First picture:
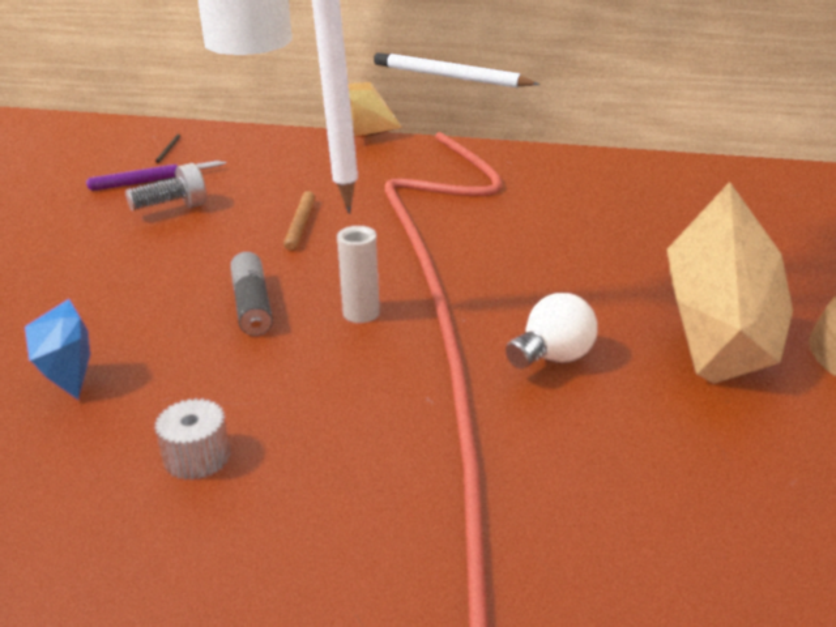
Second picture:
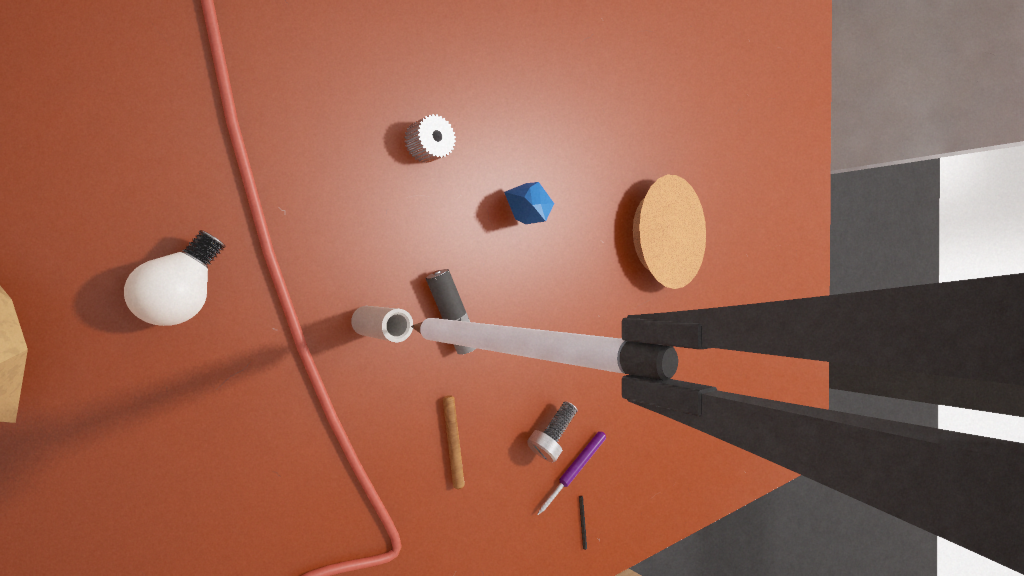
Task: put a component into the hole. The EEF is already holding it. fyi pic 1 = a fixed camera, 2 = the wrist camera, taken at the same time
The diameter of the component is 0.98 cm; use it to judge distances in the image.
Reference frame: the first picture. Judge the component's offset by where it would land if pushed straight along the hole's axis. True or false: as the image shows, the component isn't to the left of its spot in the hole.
False
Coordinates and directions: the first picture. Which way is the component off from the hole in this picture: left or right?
left
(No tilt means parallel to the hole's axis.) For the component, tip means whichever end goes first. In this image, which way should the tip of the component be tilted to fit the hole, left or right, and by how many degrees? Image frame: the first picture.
Left, 2 degrees
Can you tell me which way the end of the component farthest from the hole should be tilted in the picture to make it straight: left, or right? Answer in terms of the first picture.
Right
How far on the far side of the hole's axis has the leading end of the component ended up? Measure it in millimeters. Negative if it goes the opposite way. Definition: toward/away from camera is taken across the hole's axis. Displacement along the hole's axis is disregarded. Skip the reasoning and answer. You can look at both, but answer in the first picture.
0.6
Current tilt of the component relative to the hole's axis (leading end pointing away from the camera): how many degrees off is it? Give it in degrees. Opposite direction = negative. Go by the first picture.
-1
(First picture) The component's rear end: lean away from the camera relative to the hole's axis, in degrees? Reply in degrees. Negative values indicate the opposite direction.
1
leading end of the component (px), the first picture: (349, 214)
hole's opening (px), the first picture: (356, 235)
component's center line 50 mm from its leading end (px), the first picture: (336, 96)
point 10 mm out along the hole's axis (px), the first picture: (355, 213)
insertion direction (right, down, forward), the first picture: [0.02, 0.84, 0.55]
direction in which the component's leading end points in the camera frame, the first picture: [0.06, 0.84, 0.54]
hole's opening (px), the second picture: (397, 325)
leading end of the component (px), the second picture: (412, 326)
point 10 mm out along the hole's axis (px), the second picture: (407, 327)
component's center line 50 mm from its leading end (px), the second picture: (475, 335)
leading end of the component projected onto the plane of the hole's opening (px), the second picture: (402, 324)
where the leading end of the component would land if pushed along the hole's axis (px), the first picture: (350, 234)
